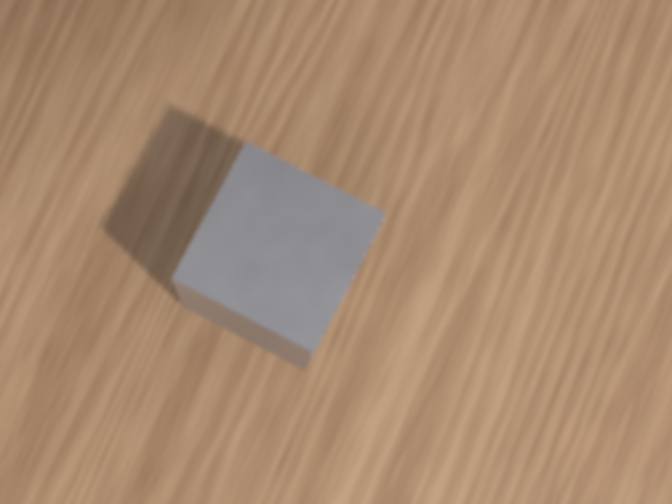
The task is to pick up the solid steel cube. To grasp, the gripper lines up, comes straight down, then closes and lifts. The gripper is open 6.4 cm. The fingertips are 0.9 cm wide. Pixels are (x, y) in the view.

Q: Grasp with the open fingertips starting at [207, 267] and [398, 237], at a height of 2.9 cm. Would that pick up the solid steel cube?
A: No.
